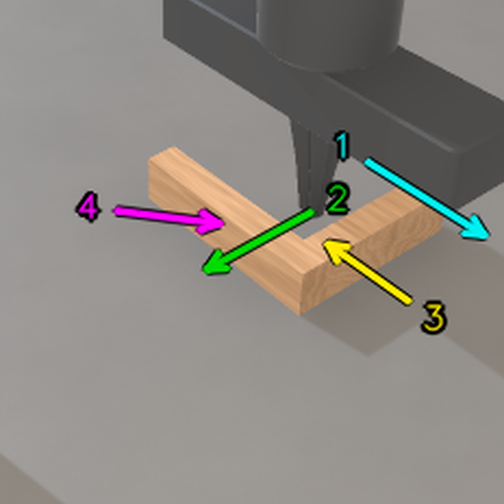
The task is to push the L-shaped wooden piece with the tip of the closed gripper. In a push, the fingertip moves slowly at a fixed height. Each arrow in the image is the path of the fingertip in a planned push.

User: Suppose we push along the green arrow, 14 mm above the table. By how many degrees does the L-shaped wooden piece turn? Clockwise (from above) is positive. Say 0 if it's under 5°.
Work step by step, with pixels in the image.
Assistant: The push goes from (310, 212) to (207, 269).
In the image, it goes mostly left.
The center of mass is at (291, 229). Projected to the push's height, it's at (292, 224).
The push's line passes through the center of mass.
Pushing left, through the center of mass, slides it with almost no turn.
Answer: 0
